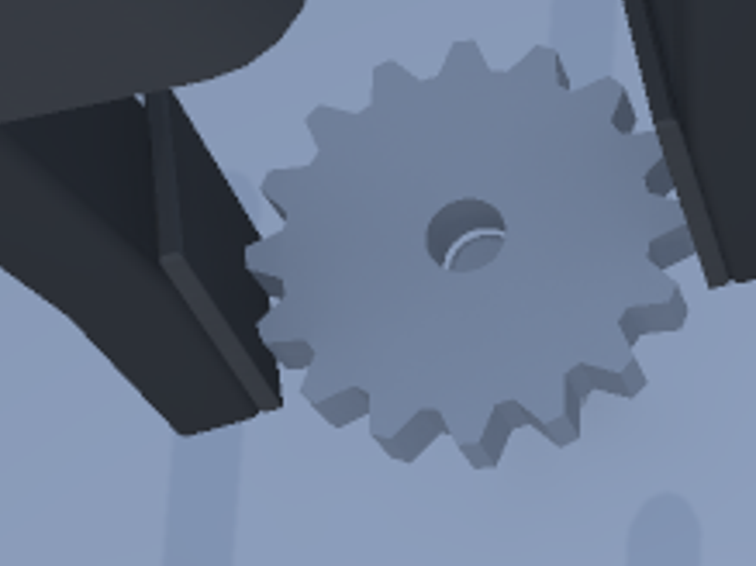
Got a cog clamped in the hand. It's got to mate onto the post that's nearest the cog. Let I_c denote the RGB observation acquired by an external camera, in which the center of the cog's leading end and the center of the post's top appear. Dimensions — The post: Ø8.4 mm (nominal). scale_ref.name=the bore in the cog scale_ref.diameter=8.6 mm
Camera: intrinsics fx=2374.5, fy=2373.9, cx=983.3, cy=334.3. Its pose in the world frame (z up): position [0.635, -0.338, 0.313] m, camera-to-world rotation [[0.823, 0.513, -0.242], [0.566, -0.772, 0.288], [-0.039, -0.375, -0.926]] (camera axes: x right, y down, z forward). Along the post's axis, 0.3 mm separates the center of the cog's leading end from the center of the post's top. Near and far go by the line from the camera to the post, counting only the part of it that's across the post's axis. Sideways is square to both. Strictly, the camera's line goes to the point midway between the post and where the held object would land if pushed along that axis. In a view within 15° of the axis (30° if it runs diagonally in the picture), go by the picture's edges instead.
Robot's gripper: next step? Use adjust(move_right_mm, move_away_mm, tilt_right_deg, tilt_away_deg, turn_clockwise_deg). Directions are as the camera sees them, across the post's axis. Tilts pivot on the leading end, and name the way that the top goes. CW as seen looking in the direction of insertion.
adjust(0.1, 0.0, 0, 0, 0)

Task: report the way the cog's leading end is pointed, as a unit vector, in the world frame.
[0.00, 0.00, -1.00]

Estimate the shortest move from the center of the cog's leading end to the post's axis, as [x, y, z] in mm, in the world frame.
[0.1, 0.1, 0.0]

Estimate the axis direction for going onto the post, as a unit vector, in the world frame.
[0.00, 0.00, -1.00]
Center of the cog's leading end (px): (482, 264)
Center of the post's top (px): (484, 265)
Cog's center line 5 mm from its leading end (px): (471, 245)
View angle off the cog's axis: 28°
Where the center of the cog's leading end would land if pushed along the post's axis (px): (483, 265)
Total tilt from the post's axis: 0°
